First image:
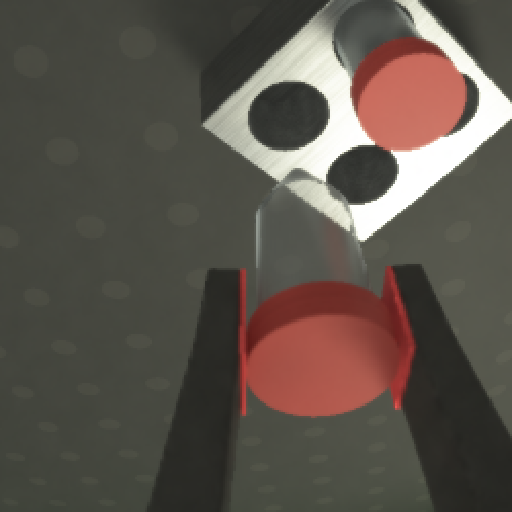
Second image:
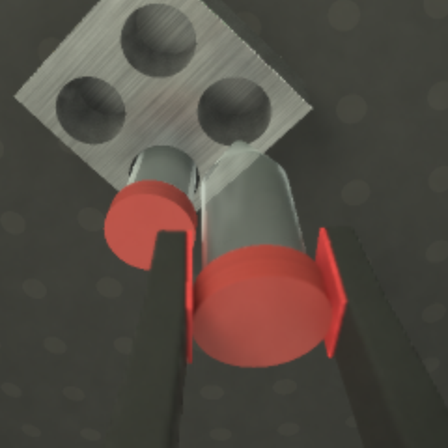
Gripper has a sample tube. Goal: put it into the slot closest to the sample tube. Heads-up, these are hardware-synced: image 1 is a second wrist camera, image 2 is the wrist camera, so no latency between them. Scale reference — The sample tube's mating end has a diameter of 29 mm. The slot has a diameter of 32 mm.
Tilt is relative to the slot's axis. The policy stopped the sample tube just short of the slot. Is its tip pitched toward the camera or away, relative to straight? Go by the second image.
Its tip is pitched toward the camera.

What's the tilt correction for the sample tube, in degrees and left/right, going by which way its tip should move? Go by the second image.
4.1° right

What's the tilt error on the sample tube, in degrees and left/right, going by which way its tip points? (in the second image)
4.1° left

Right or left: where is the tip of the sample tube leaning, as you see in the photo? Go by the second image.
left

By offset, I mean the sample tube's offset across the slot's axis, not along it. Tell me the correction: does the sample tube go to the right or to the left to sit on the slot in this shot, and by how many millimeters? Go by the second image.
To the left, 2.0 millimeters
